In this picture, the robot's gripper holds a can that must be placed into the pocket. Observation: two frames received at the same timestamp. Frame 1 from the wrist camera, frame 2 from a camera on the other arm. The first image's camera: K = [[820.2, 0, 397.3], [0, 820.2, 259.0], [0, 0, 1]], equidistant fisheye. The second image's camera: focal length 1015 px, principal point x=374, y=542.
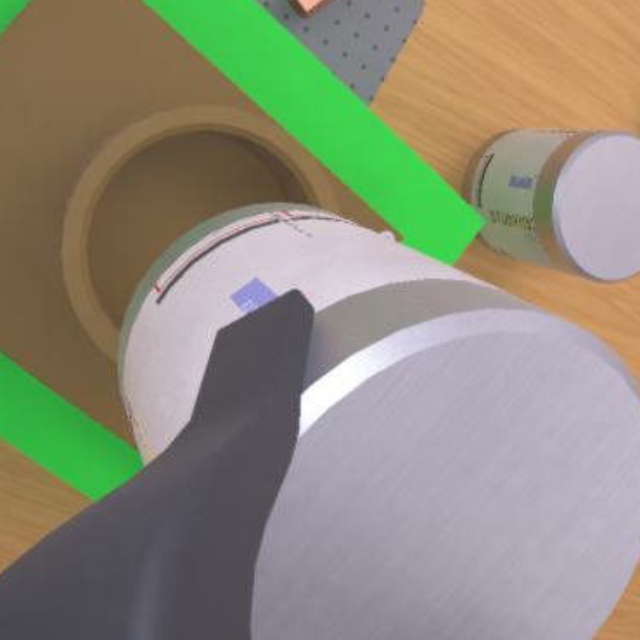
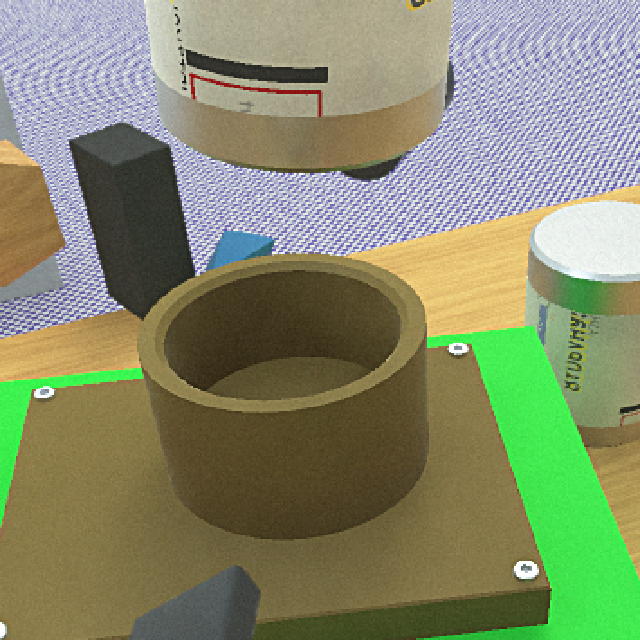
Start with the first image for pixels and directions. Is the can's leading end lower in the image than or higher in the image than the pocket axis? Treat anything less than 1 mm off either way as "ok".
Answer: Lower
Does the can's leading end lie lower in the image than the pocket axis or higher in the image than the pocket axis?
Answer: Lower
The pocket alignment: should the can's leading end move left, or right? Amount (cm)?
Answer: Left, 0.26 cm
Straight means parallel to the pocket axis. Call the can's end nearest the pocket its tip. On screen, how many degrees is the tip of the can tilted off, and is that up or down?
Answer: 4°, up
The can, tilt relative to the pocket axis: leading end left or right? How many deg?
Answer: Left, 2 deg
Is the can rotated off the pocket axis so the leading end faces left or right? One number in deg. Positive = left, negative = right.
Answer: +2
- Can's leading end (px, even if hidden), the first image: x=269, y=354
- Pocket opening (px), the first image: x=206, y=251
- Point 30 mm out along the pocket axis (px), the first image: x=227, y=268
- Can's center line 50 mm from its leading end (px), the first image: x=364, y=457
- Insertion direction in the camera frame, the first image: [-0.39, -0.14, 0.91]
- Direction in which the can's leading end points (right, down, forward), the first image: [-0.42, -0.21, 0.88]
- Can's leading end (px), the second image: x=302, y=113
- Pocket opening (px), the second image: x=281, y=324
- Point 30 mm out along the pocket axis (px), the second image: x=268, y=220
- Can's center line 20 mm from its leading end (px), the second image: x=300, y=17
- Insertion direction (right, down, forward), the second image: [0.05, 0.72, 0.70]
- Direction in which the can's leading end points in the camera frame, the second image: [-0.03, 0.70, 0.71]
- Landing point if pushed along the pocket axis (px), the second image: x=324, y=337
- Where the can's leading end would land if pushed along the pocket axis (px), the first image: x=217, y=299
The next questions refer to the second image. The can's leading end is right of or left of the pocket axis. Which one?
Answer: Right
